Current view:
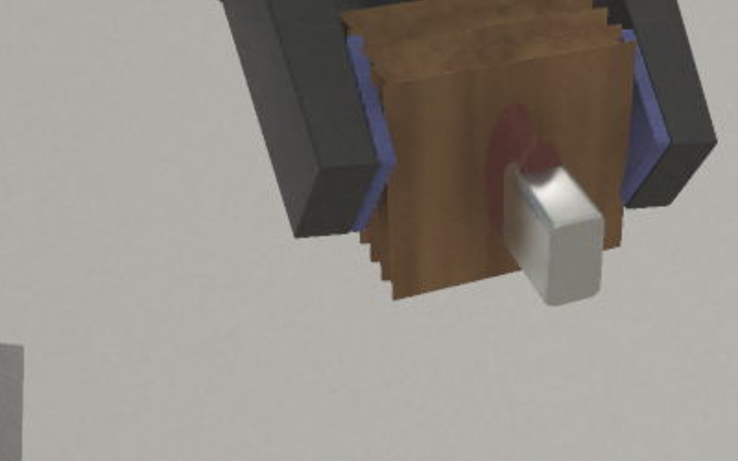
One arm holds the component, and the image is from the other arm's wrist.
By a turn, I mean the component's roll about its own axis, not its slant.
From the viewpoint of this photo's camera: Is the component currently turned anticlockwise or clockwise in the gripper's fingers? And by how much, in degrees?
7.6 degrees anticlockwise
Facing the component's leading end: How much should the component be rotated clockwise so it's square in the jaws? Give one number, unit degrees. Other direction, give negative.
+7.6
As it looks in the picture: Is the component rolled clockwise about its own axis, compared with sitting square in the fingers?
no
